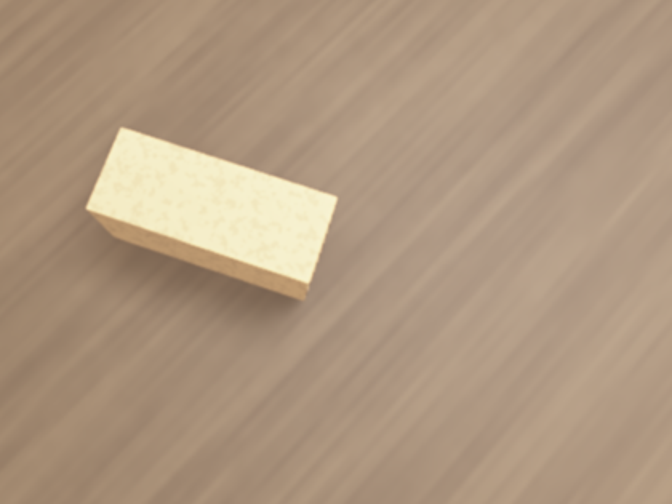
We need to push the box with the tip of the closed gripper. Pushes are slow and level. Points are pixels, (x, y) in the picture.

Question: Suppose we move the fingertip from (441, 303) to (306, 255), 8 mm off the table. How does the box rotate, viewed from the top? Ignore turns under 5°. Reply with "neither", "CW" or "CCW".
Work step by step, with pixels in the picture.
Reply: In the picture, it goes mostly left.
The center of mass is at (217, 218). Projected to the push's height, it's at (219, 225).
The push's line passes through the center of mass.
Pushing left, through the center of mass, slides it with almost no turn.
Answer: neither
